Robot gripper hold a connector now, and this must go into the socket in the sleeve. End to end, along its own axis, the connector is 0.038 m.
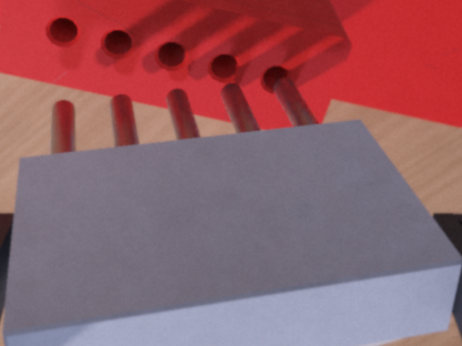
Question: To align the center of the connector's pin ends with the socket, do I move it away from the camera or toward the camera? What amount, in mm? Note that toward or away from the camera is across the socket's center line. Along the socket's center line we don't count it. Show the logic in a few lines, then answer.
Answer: Leading end at (176, 97), socket at (171, 56)
Gap along the axis ≈ 3.4 mm
Pushed straight in, it lands at (177, 85)
Its miss has a component of 29.1 px away from the camera
Scale that way ≈ 5.95 px/mm
Offset = 29.1 / 5.95 = 4.9 mm
Answer: 4.9 mm toward
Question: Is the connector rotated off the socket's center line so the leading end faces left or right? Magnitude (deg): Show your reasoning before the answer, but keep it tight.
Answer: Leading end at (176, 97)
30 mm back along its center line: (224, 260)
If it were straight, that would be at (170, 262)
The difference has a component of 54.8 px right
At about 9.98 px/mm, that's 54.8 / 9.98 = 5.5 mm
Its tail end leans asin(5.5 / 30) = 11° that way, so its leading end points left
Answer: 11° left
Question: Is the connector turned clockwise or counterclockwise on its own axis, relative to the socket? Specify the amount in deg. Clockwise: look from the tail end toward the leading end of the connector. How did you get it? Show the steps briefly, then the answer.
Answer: Across its leading end, its midline runs from (52, 110) to (293, 86)
Matched to the socket, that would run from (53, 83) to (288, 110)
So it's rolled about 14° counterclockwise
Answer: 14° counterclockwise
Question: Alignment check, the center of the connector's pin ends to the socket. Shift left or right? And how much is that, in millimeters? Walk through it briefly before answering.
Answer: Leading end at (176, 97), socket at (171, 56)
Gap along the axis ≈ 3.4 mm
Pushed straight in, it lands at (177, 85)
Its miss has a component of 7.0 px right
Scale that way ≈ 6.8 px/mm
Offset = 7.0 / 6.8 = 1.0 mm
Answer: 1.0 mm left
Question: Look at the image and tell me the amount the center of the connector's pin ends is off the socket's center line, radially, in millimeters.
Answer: 5.0
